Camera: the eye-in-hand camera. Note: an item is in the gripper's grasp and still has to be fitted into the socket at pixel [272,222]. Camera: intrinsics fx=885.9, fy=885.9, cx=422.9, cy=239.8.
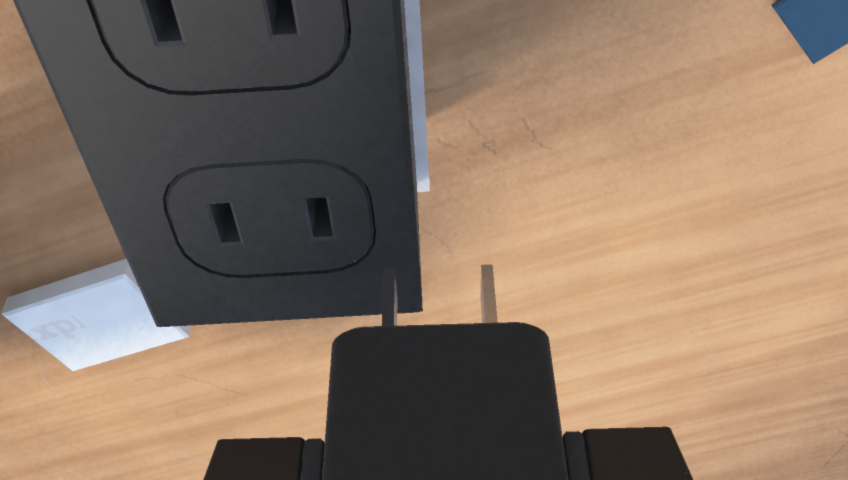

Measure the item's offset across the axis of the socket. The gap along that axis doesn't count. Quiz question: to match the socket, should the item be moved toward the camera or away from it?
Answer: Toward it

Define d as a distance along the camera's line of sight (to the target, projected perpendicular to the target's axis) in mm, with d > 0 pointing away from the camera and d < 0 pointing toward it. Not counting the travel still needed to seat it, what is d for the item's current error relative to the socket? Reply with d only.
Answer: 2.7

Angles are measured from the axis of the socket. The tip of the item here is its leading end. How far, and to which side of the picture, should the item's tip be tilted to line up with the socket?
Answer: 2° to the left

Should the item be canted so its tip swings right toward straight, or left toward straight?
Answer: Left

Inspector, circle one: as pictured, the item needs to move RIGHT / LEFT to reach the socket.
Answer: Left

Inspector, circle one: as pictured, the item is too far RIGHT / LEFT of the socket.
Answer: Right

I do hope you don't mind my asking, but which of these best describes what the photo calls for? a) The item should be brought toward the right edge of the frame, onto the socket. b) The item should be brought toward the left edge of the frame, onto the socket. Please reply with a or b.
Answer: b
